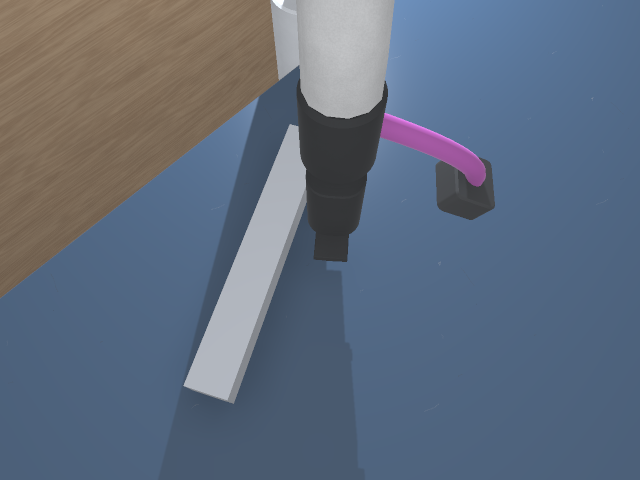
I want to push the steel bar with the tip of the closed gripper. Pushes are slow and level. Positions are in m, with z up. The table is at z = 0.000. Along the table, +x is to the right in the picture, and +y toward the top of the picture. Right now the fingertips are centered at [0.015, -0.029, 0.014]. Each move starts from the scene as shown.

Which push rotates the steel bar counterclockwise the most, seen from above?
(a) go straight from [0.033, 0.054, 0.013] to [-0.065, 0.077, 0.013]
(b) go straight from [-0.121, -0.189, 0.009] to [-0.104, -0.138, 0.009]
(a)

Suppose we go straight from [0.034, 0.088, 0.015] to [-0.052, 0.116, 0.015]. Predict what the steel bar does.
It slides, and turns counterclockwise by about 20° (seen from above).

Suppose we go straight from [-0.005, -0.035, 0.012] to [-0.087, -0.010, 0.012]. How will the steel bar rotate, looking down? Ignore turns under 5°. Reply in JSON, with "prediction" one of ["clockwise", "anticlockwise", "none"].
{"prediction": "anticlockwise"}
